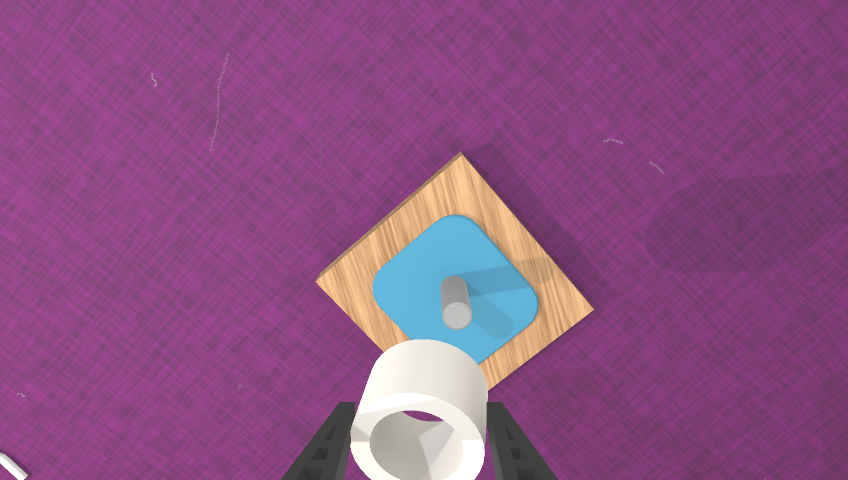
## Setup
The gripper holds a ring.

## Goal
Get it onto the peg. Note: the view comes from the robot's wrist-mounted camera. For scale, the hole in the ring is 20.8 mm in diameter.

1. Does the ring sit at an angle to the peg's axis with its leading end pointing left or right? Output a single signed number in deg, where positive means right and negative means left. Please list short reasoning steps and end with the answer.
Leading end at (428, 388)
20 mm back along its center line: (416, 446)
If it were straight, that would be at (428, 434)
The difference has a component of 13.2 px left
At about 4.57 px/mm, that's 13.2 / 4.57 = 2.9 mm
Its back end leans asin(2.9 / 20) = 8° that way, so its leading end points right
=> 8
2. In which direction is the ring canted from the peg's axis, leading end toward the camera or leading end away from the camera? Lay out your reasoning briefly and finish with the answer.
Leading end at (428, 388)
20 mm back along its center line: (416, 446)
If it were straight, that would be at (428, 434)
The difference has a component of 11.9 px away from the camera
At about 4.02 px/mm, that's 11.9 / 4.02 = 3.0 mm
Its back end leans asin(3.0 / 20) = 9° that way, so its leading end points toward the camera
=> Toward
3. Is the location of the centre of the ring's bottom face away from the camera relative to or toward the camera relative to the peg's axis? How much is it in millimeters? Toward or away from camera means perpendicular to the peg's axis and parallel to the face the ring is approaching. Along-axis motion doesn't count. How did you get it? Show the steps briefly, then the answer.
Leading end at (428, 388), peg at (457, 316)
Gap along the axis ≈ 47.4 mm
Pushed straight on, it lands at (427, 316)
Its miss has a component of 2.1 px toward the camera
Scale that way ≈ 2.84 px/mm
Offset = 2.1 / 2.84 = 0.7 mm
=> Toward, 0.7 mm
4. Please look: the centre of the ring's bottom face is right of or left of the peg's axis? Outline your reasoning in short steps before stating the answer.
Leading end at (428, 388), peg at (457, 316)
Gap along the axis ≈ 47.4 mm
Pushed straight on, it lands at (427, 316)
Its miss has a component of 29.8 px left
Scale that way ≈ 3.04 px/mm
Offset = 29.8 / 3.04 = 9.8 mm
=> Left
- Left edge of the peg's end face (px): (444, 317)
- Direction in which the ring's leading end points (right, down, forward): [0.13, -0.41, 0.90]
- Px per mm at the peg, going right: 3.0
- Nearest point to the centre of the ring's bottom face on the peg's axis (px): (467, 388)
